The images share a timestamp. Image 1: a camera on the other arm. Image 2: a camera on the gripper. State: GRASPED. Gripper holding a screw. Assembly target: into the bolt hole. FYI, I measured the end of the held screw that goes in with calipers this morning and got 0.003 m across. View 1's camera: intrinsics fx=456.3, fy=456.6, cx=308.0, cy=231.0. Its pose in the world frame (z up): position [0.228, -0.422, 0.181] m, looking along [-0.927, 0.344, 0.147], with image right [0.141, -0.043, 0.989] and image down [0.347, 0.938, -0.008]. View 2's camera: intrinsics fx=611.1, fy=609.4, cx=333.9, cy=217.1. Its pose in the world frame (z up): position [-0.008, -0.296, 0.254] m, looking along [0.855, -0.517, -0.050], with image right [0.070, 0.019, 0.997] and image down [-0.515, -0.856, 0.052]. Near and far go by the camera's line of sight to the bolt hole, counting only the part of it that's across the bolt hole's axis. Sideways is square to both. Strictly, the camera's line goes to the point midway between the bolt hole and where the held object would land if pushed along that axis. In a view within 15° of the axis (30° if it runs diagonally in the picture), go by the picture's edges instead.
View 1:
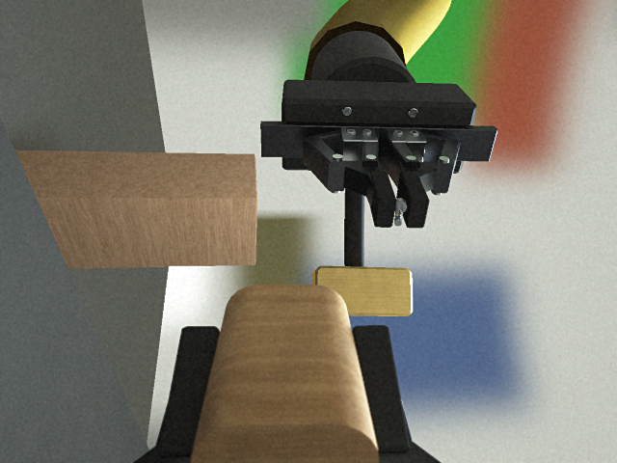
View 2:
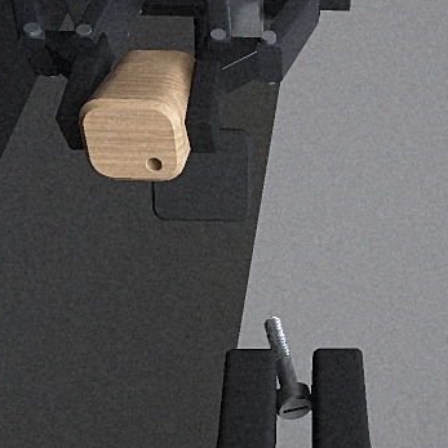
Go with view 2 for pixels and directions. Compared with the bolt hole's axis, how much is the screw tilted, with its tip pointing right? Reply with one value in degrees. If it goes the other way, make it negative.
-15
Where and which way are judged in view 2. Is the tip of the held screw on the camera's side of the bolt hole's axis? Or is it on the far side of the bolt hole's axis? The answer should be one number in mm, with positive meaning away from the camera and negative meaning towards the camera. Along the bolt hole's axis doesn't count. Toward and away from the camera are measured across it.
-18
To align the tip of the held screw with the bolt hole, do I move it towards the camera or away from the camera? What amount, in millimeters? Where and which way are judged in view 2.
Away, 18 mm
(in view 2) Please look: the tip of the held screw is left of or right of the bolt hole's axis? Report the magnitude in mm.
Right, 33 mm
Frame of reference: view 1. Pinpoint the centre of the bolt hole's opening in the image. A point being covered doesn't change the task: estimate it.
(310, 304)
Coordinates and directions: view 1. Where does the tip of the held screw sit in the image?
(398, 223)
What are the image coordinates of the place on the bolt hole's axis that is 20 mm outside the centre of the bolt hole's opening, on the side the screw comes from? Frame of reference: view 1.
(306, 264)
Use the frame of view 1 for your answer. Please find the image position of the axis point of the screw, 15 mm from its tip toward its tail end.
(399, 207)
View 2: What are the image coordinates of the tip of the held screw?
(272, 322)
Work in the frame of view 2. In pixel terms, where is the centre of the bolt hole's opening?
(154, 164)
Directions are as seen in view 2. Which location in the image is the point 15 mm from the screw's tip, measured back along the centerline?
(291, 392)
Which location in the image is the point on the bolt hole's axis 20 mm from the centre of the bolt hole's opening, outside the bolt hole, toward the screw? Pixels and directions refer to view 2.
(136, 203)
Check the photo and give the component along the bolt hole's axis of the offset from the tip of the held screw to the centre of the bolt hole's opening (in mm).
70 mm
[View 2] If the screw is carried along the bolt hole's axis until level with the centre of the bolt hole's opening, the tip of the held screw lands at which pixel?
(287, 143)
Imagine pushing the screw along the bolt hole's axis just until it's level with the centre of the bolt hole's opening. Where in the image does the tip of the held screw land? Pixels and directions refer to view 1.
(464, 332)
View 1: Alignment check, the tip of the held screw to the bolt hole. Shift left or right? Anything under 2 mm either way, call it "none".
Left
